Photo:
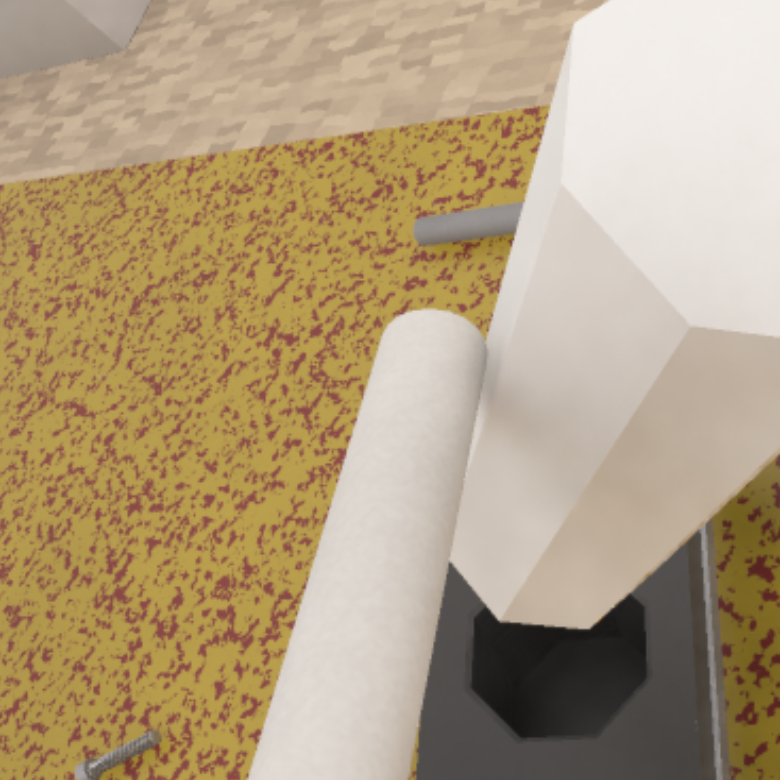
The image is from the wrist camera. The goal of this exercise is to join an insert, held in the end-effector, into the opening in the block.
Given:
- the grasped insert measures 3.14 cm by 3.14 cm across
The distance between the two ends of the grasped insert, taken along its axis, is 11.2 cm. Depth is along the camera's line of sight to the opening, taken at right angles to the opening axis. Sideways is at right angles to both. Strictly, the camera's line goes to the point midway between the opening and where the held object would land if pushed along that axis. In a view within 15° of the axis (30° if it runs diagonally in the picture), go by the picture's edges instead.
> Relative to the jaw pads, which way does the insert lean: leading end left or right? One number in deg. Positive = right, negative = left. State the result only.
-12
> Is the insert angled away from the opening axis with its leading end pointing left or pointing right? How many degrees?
Left, 12°
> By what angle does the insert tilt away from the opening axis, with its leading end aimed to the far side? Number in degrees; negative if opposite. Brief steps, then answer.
Leading end at [552, 518]
50 mm back along its center line: [616, 411]
If it were straight, that would be at [474, 333]
The difference has a component of 113.0 px to the near side
At about 7.18 px/mm, that's 113.0 / 7.18 = 15.7 mm
Its rear end leans asin(15.7 / 50) = 18° that way, so its leading end points to the far side
=> 18
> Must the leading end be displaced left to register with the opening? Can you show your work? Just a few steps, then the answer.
Leading end at [552, 518], opening at [557, 645]
Gap along the axis ≈ 48.3 mm
Pushed straight in, it lands at [601, 635]
Its miss has a component of 43.8 px right
Scale that way ≈ 5.62 px/mm
Offset = 43.8 / 5.62 = 7.8 mm
=> Yes
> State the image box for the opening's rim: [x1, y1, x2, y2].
[470, 560, 646, 735]
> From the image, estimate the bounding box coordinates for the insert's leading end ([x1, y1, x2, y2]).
[443, 415, 656, 628]
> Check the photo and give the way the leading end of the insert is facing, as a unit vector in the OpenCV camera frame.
[-0.17, 0.40, 0.90]
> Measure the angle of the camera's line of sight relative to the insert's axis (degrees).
16°
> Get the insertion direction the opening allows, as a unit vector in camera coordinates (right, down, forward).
[0.16, 0.58, 0.80]
